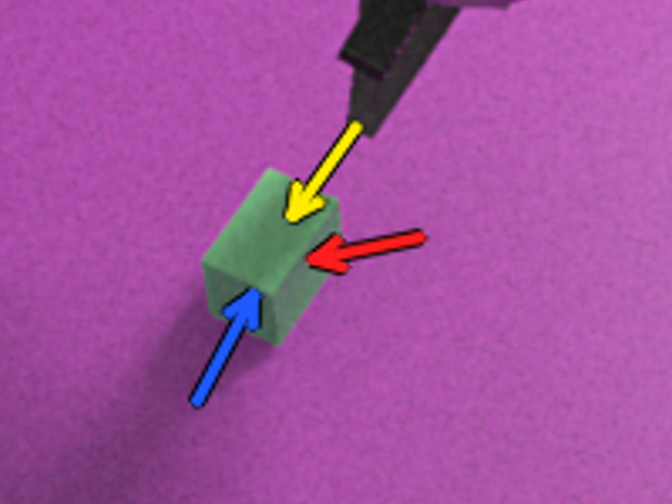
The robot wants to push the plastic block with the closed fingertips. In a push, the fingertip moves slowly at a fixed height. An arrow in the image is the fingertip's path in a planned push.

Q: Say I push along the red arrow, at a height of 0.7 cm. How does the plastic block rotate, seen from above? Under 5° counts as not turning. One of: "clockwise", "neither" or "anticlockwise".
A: anticlockwise
